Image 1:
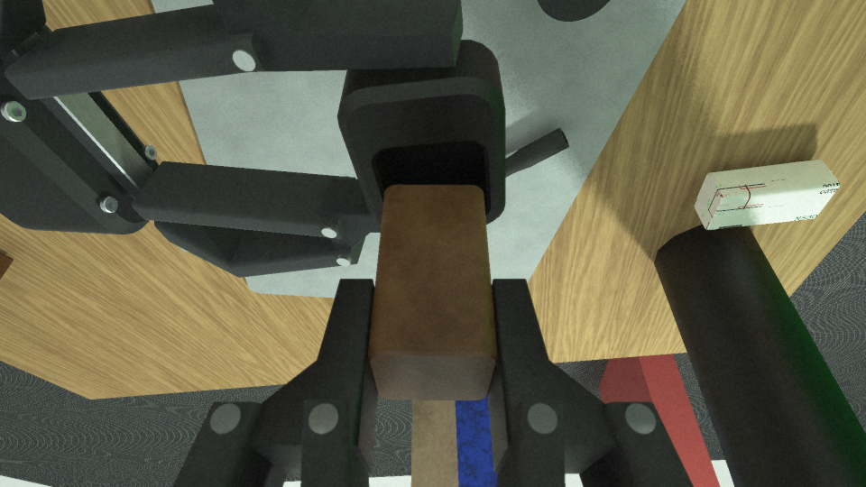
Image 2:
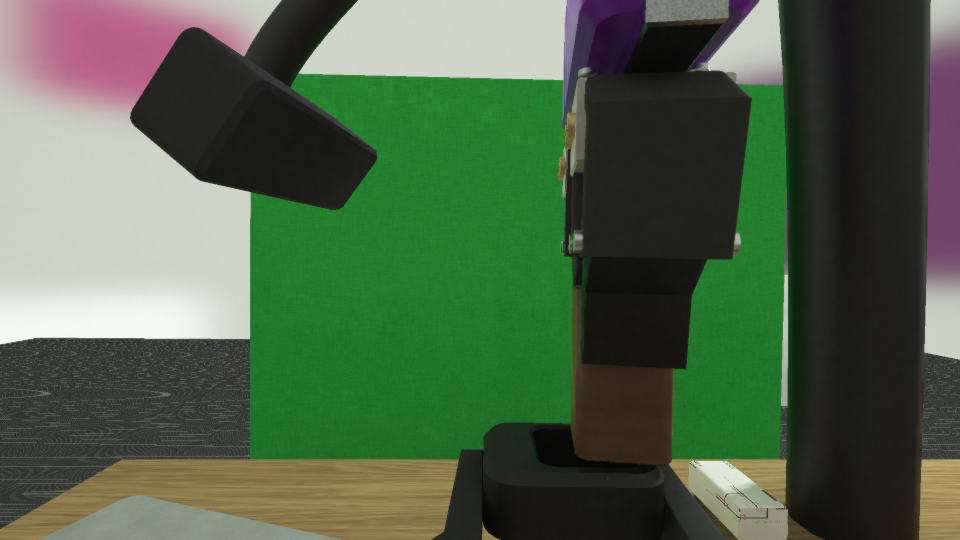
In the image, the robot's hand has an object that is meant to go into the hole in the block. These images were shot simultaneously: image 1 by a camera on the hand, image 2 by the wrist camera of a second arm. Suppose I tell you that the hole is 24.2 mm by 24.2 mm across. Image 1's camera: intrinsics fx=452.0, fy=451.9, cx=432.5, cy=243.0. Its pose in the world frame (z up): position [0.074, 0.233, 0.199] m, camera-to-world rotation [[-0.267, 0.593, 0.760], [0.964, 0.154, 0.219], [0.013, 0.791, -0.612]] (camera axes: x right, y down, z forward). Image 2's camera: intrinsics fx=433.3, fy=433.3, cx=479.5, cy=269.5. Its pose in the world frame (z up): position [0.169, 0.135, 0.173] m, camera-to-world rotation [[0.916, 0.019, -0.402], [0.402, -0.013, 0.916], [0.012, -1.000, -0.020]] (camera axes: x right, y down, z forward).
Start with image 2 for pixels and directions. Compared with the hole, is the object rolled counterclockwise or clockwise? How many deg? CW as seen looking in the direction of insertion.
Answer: 7 degrees clockwise
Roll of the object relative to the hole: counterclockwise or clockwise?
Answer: clockwise
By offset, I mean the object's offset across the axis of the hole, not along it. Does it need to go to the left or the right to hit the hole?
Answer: left
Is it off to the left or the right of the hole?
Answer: right
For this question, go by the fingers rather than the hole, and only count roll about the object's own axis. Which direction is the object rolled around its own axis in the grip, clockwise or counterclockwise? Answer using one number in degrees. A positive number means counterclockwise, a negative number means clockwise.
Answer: 0
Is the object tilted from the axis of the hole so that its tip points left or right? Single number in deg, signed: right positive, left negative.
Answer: 1
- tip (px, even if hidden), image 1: (433, 217)
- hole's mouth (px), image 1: (434, 187)
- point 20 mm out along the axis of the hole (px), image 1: (434, 256)
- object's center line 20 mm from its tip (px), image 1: (433, 284)
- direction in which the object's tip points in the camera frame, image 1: [0.01, -0.79, 0.62]
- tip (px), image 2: (616, 443)
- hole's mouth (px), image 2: (580, 444)
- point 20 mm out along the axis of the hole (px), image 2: (581, 371)
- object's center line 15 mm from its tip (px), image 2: (617, 388)
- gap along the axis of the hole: 0.9 mm
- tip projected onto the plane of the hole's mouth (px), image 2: (616, 446)
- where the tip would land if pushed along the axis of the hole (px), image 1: (433, 214)
